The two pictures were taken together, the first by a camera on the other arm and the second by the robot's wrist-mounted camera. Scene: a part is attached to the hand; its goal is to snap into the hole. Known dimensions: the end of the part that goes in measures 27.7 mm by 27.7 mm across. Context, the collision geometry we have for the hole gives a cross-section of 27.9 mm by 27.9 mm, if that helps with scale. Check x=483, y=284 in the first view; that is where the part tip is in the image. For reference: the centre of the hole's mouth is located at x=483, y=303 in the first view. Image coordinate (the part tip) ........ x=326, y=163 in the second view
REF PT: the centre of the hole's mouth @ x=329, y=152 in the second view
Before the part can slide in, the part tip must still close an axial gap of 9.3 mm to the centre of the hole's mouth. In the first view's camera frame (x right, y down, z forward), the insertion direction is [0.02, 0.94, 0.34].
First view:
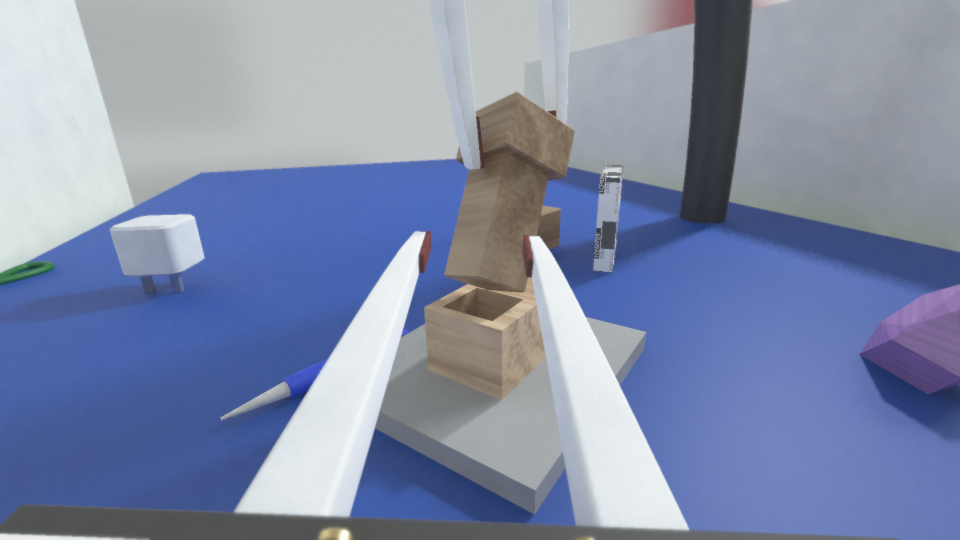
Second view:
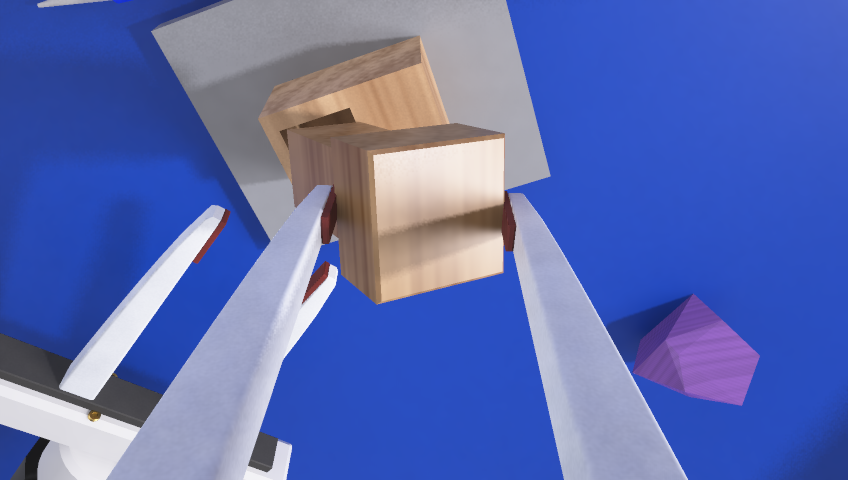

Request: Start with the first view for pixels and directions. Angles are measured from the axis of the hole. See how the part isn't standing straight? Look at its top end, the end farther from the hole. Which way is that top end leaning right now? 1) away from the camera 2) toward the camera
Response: 1
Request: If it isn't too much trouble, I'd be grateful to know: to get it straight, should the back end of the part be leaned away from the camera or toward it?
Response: Toward
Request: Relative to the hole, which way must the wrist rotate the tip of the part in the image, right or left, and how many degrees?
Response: Right, 13 degrees
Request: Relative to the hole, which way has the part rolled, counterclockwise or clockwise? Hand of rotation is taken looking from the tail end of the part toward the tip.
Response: clockwise
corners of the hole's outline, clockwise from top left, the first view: x=442, y=306, x=476, y=287, x=523, y=299, x=492, y=321
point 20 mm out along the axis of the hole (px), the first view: x=483, y=263
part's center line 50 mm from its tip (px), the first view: x=505, y=185
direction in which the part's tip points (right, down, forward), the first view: [-0.22, 0.97, -0.14]
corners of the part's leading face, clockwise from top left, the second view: x=288, y=131, x=357, y=124, x=361, y=192, x=295, y=203
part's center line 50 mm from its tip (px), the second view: x=386, y=191
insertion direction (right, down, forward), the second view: [-0.02, -0.55, 0.83]
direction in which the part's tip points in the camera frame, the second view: [-0.48, -0.27, 0.83]
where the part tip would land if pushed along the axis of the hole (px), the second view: x=329, y=152
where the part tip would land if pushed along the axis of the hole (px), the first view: x=483, y=303
